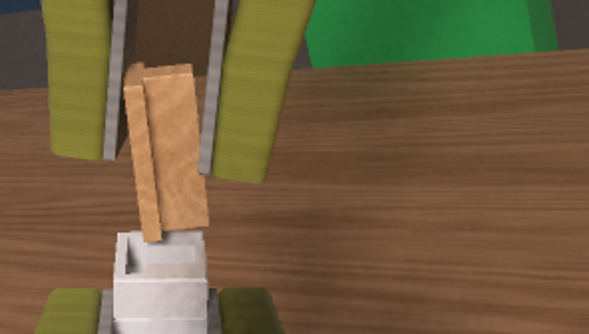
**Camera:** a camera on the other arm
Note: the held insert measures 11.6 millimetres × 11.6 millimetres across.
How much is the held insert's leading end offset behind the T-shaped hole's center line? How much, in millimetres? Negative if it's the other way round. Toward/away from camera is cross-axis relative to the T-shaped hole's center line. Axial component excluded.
5.3
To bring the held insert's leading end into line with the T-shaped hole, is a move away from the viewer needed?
no
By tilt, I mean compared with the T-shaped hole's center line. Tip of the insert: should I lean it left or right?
Left.
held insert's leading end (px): (176, 223)
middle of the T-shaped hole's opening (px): (160, 254)
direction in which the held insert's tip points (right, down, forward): [0.10, 0.96, 0.27]
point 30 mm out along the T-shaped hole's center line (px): (161, 93)
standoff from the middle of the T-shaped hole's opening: 3.0 mm
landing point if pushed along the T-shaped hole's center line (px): (176, 238)
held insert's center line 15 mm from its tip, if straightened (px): (177, 146)
